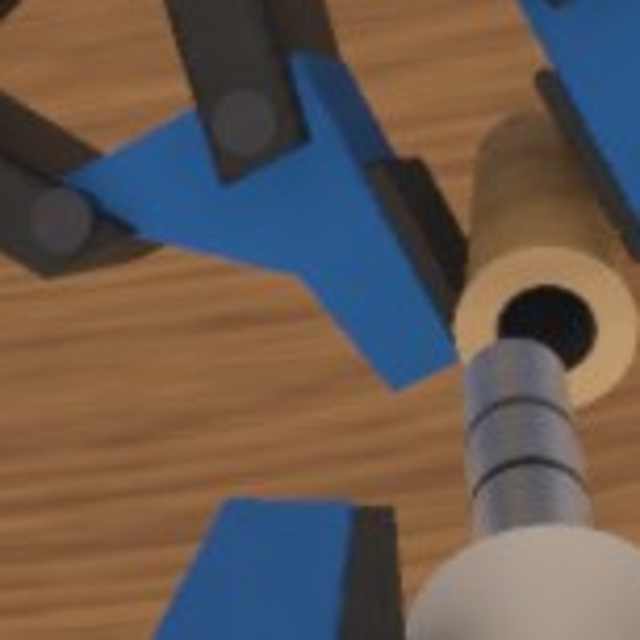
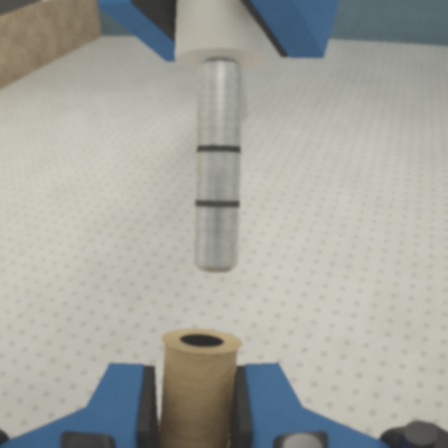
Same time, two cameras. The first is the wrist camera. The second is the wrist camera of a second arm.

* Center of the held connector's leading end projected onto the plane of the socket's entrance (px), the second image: [209, 346]
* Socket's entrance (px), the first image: [546, 330]
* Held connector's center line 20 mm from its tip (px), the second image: [219, 129]
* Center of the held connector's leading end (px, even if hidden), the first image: [513, 379]
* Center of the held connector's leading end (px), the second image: [215, 270]
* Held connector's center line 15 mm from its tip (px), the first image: [528, 495]
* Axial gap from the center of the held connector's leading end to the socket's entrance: 11.4 mm
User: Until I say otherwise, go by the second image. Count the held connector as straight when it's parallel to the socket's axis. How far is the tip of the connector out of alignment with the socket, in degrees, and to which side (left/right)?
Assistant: 2.6 degrees, right
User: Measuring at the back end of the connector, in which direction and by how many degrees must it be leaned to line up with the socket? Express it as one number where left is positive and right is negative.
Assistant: -2.6°
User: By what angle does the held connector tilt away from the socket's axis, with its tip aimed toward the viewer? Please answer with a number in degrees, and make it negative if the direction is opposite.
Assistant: +1.3
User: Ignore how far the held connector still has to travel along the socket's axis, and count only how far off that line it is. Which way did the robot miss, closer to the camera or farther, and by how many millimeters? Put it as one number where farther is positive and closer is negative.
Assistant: -2.5 mm
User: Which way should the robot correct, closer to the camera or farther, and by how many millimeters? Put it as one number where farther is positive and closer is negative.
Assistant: +2.5 mm
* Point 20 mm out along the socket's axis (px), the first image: [552, 468]
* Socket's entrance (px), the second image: [201, 340]
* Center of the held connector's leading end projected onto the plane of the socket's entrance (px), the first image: [513, 307]
